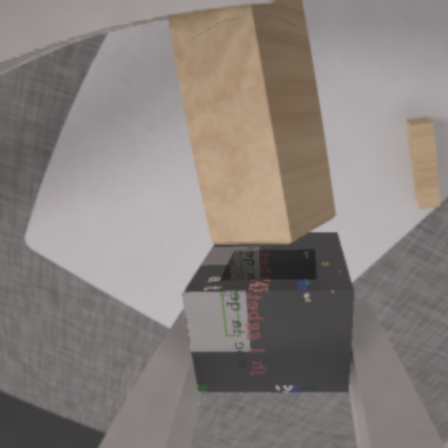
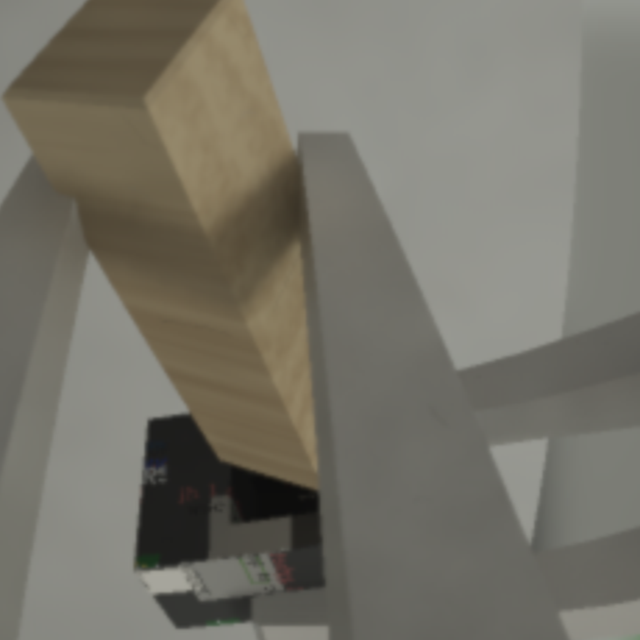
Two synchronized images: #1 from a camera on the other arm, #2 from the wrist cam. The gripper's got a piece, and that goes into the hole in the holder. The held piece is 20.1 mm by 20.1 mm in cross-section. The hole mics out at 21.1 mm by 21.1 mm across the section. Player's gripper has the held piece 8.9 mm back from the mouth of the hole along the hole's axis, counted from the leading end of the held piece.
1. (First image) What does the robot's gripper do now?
Swing the piece's tail end 8° right and 2° to the near side, pivoting on its tip. Turn it 29° counterclockwise, as seen from its tail end. Move the piece 1.3 mm left and 3.8 mm to the far side. Then guide it straight in.
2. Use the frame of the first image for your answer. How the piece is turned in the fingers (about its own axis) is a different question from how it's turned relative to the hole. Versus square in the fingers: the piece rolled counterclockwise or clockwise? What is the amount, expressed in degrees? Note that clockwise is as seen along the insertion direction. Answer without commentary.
clockwise, 27°
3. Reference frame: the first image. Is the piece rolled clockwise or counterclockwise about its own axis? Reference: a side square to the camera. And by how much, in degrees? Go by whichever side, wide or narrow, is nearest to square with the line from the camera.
clockwise, 35°
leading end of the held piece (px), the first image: [275, 230]
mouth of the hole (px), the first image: [271, 263]
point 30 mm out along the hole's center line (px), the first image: [266, 134]
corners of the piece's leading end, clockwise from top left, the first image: [217, 244], [264, 221], [332, 219], [290, 243]
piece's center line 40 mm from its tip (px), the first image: [244, 51]
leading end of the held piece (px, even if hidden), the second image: [296, 428]
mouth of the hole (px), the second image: [287, 468]
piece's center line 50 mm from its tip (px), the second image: [208, 237]
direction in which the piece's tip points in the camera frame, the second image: [0.29, 0.70, 0.66]
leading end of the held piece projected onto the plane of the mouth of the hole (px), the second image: [306, 458]
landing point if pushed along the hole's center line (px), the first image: [277, 268]
